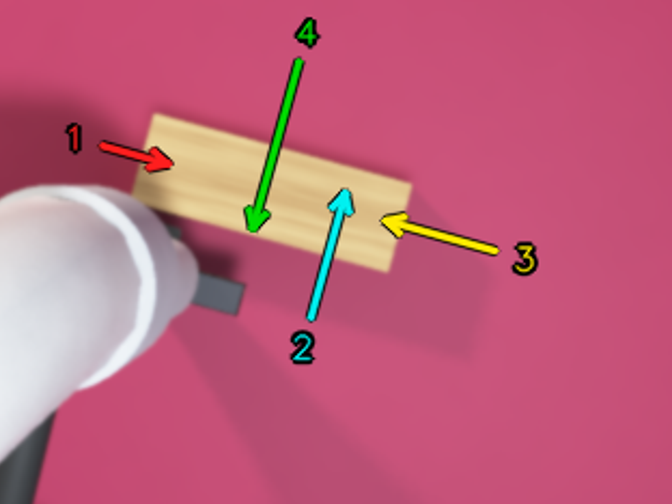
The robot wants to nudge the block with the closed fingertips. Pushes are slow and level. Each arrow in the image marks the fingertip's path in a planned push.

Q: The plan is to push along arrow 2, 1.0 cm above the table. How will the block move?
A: It slides, and turns counterclockwise by about 30° (seen from above).
